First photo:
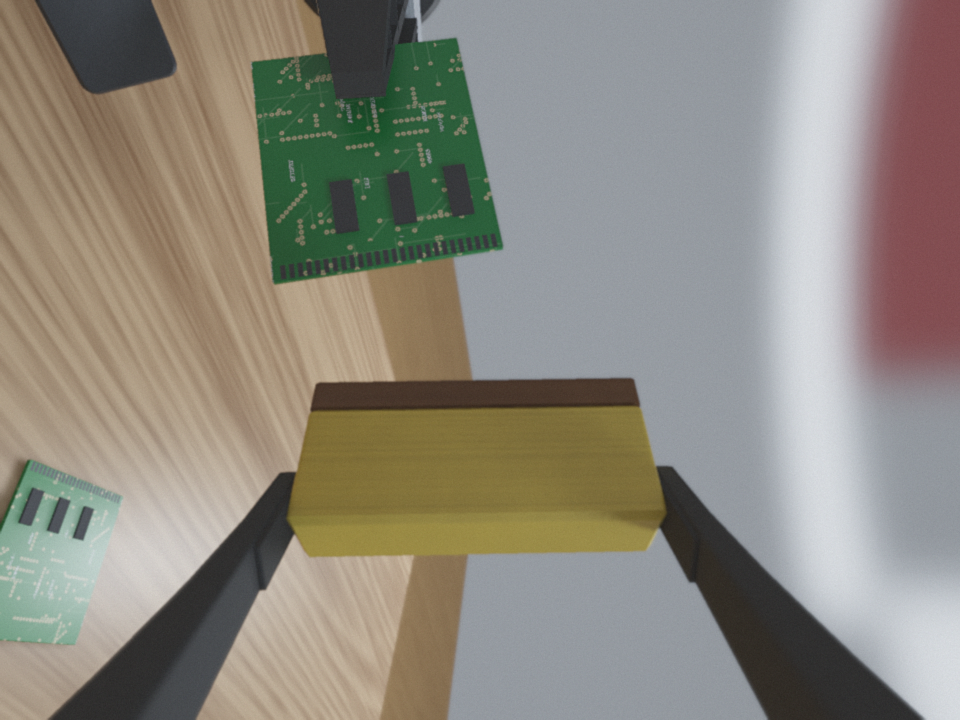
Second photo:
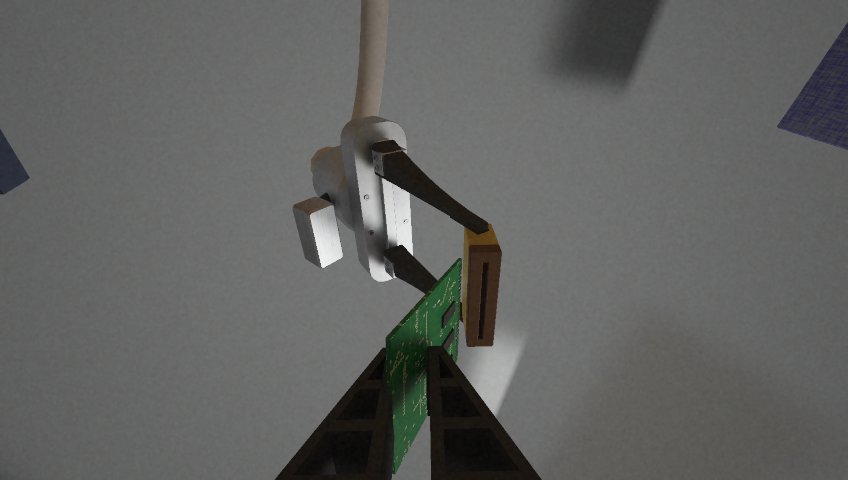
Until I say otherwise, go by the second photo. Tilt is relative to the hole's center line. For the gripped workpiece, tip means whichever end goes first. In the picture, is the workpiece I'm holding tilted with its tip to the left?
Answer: No
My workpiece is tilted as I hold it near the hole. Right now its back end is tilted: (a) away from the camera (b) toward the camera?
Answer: b
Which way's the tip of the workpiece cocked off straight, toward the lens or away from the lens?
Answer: Away
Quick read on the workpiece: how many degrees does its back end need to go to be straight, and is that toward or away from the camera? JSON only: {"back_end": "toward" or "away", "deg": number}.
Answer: {"back_end": "away", "deg": 15}
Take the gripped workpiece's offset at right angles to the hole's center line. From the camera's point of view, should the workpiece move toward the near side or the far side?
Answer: Toward the far side.
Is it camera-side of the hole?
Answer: Yes.
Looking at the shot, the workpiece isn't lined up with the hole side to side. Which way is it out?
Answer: Left
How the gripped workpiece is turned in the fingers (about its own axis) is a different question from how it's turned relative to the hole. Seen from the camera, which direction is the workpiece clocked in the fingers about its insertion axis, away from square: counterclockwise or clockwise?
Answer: clockwise
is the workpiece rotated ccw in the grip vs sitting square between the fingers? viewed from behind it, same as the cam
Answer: no
